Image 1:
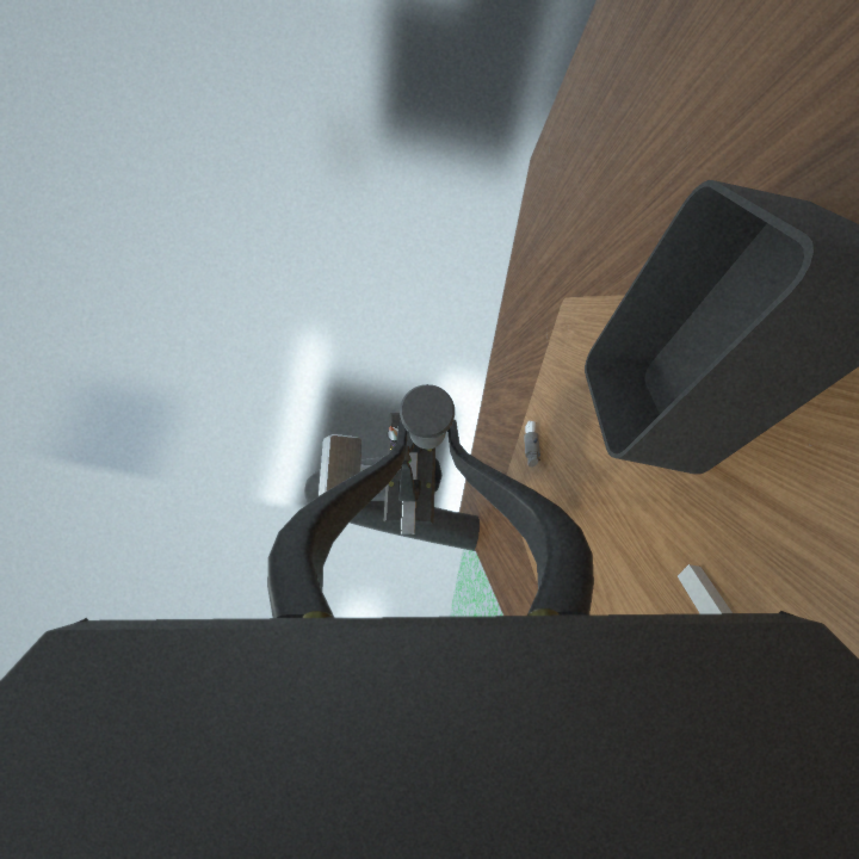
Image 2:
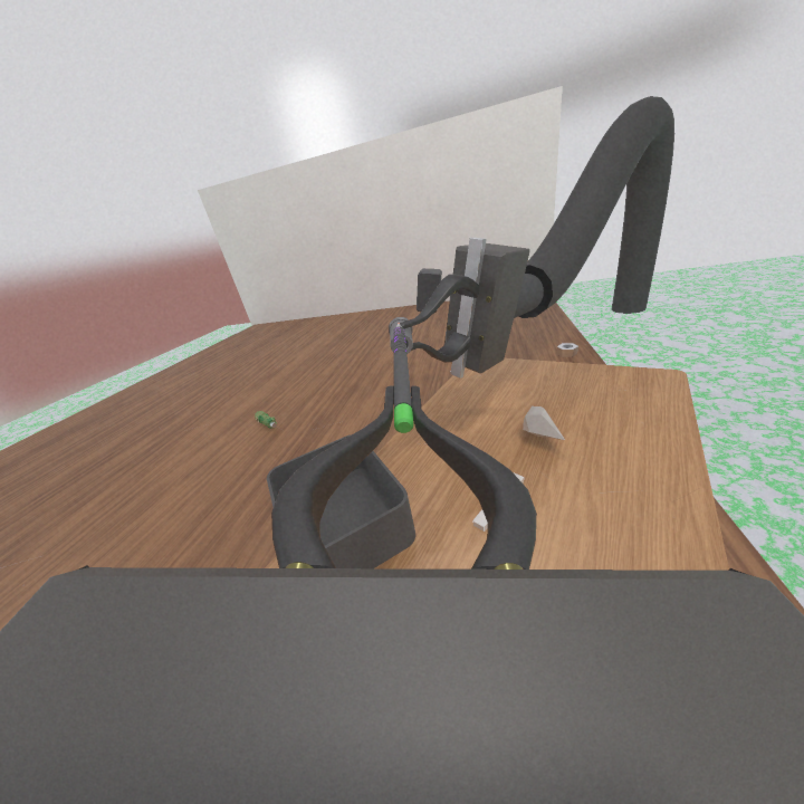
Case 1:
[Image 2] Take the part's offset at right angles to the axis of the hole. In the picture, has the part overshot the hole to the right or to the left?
It has overshot to the left.
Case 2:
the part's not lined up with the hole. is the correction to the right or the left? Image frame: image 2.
to the right
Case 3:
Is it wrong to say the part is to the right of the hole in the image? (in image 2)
Yes
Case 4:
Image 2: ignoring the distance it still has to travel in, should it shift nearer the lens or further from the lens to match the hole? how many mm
further from the lens, 16 mm
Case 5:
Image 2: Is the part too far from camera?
No
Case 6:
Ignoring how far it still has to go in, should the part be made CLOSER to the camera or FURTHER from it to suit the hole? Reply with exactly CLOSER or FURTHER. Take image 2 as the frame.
FURTHER
